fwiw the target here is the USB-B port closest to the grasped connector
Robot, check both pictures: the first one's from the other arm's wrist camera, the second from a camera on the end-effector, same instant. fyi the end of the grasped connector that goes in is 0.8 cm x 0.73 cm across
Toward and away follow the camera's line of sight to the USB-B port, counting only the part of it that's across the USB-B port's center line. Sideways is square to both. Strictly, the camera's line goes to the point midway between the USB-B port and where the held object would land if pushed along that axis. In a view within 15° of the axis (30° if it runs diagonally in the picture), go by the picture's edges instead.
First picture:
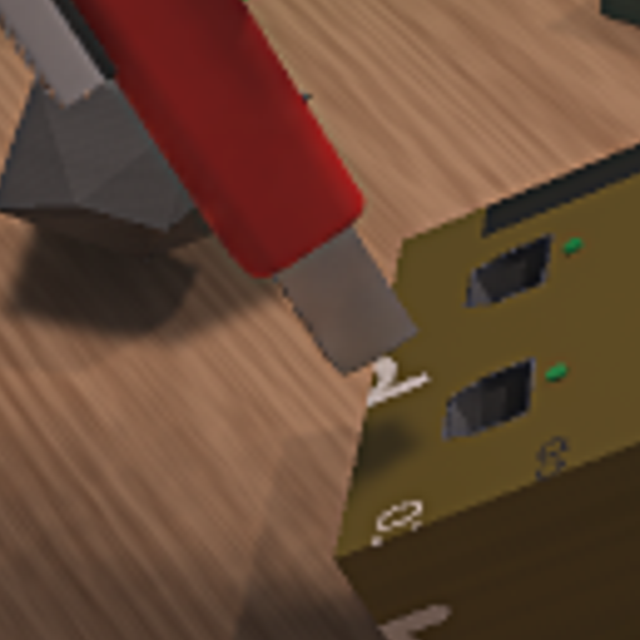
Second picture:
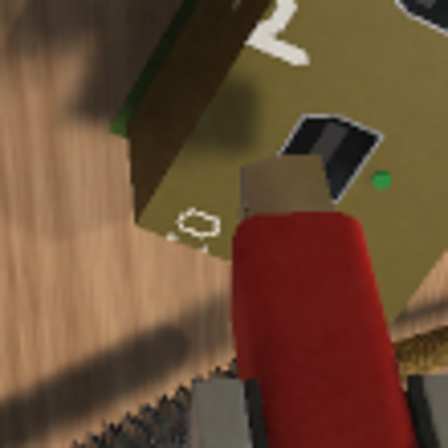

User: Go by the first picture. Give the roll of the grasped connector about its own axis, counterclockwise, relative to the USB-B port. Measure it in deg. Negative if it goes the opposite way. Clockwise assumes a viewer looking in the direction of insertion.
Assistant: 26.6
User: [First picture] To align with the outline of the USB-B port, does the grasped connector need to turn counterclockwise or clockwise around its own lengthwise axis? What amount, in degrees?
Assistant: Clockwise, 26.6°
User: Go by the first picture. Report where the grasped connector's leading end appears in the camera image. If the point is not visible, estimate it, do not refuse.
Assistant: [369, 343]
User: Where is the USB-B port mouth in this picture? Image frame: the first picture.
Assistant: [488, 401]
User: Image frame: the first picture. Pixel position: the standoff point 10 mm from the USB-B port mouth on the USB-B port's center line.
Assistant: [432, 309]
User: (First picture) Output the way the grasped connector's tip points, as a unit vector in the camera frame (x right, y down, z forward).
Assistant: [0.40, 0.71, 0.58]
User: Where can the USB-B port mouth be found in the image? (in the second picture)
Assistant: [324, 154]
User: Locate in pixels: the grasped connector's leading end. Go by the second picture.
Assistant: [278, 190]
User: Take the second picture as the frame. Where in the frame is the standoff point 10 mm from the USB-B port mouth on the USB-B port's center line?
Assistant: [339, 212]
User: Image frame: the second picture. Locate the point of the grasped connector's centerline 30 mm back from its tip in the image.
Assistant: [321, 405]
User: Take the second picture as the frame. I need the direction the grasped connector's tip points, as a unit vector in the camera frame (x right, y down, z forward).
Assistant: [-0.02, -0.67, 0.75]
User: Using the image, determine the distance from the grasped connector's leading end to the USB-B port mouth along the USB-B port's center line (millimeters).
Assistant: 9.5 mm
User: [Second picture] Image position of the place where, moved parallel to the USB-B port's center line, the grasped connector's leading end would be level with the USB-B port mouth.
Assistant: [267, 135]
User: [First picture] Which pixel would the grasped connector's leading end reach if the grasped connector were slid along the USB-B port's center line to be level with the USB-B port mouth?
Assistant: [424, 430]
